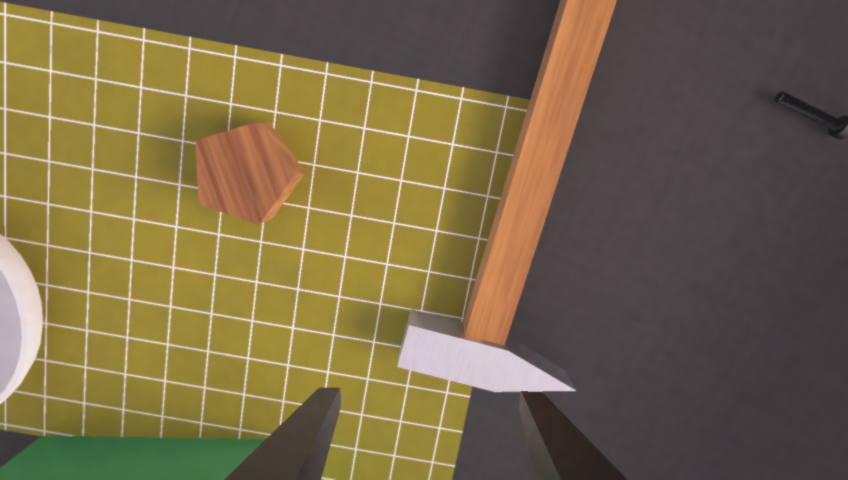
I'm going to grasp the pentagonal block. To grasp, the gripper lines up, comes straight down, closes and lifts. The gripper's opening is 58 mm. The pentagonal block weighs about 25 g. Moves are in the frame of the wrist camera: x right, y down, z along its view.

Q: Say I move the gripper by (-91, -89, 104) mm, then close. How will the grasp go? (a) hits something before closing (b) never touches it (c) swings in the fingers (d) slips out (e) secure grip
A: e

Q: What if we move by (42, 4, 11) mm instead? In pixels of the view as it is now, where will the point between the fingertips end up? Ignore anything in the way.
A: (552, 399)

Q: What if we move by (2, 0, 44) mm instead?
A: (434, 365)

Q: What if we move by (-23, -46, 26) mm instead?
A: (367, 253)
